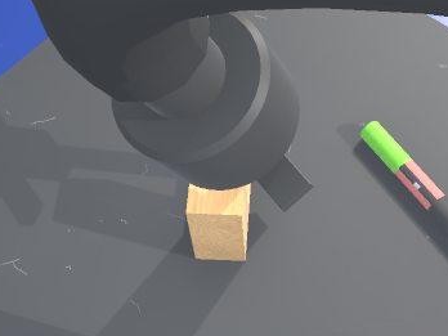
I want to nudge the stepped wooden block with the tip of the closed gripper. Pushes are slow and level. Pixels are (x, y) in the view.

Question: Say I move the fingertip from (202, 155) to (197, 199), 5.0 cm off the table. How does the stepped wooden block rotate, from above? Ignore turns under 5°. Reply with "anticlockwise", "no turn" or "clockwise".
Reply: anticlockwise
